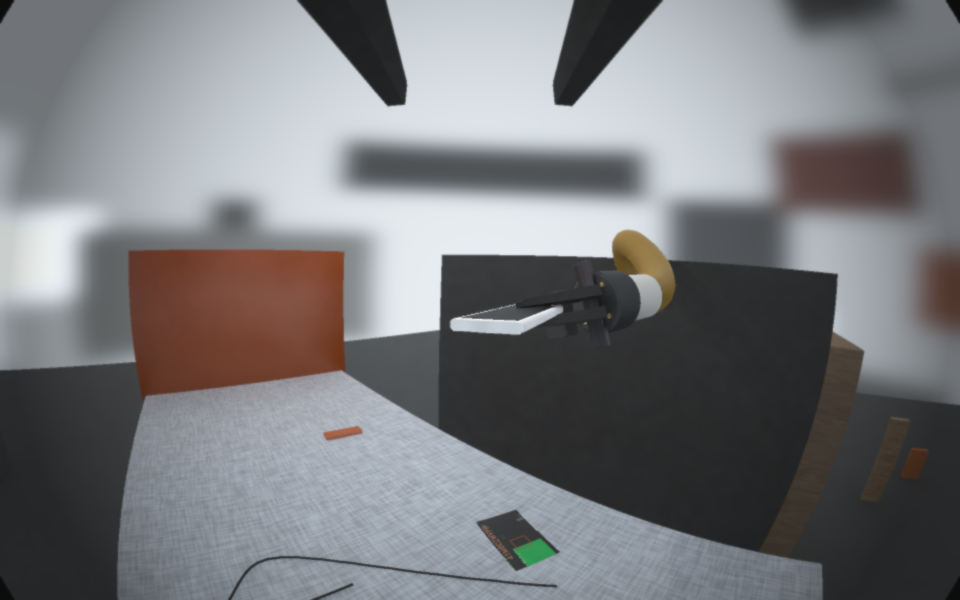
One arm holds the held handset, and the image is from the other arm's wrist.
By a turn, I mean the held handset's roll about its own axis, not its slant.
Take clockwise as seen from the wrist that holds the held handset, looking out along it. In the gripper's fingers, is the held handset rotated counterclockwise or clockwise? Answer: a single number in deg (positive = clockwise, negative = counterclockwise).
-15
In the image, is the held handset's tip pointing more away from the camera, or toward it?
Toward
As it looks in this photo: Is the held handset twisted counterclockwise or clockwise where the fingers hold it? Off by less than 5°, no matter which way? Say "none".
Clockwise
